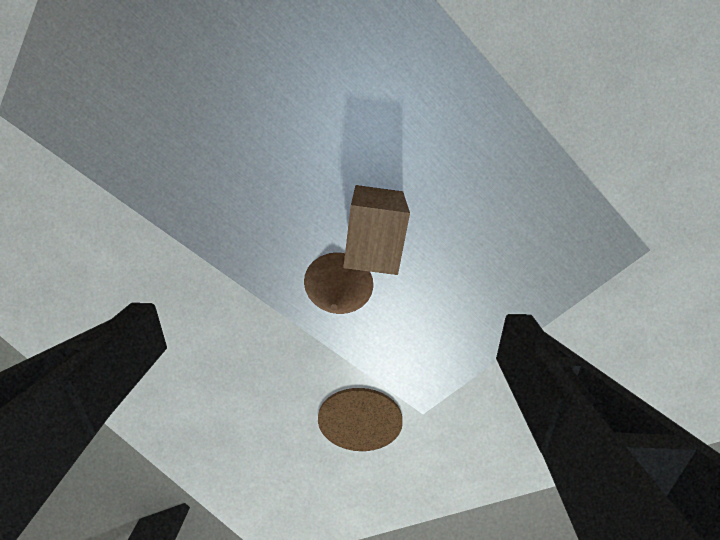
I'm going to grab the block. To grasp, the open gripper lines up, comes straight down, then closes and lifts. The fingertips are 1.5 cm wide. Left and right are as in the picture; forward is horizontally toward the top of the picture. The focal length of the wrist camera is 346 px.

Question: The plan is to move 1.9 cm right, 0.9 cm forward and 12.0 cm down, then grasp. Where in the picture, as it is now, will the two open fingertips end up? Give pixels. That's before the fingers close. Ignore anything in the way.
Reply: (294, 203) and (470, 206)

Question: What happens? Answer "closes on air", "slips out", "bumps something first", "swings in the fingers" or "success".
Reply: success

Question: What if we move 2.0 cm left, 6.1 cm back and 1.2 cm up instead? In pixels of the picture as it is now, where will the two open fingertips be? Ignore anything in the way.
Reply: (133, 478) and (426, 492)

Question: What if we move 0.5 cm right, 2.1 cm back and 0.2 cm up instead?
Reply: (188, 381) and (505, 392)

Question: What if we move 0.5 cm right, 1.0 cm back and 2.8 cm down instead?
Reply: (218, 308) and (485, 316)

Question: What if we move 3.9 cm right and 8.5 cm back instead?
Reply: (300, 494) and (557, 506)

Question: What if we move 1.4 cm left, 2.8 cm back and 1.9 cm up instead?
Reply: (106, 437) and (457, 451)

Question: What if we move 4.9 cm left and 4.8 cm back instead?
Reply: (70, 425) and (348, 437)
